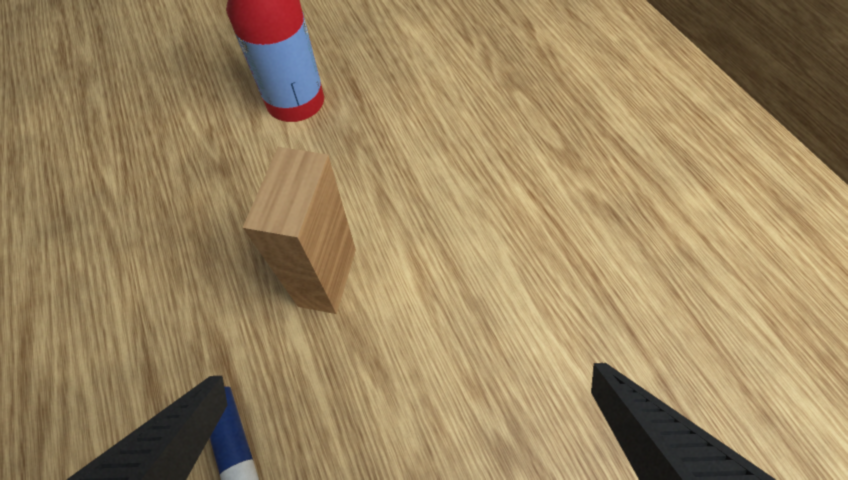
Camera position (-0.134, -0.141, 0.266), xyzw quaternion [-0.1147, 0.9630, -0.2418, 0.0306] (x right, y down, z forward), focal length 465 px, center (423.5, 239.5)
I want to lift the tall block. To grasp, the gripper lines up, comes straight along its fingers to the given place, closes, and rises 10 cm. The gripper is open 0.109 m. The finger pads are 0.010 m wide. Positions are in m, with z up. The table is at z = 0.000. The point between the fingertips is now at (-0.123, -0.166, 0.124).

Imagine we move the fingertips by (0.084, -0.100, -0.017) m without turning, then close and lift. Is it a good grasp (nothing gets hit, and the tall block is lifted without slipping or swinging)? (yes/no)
no
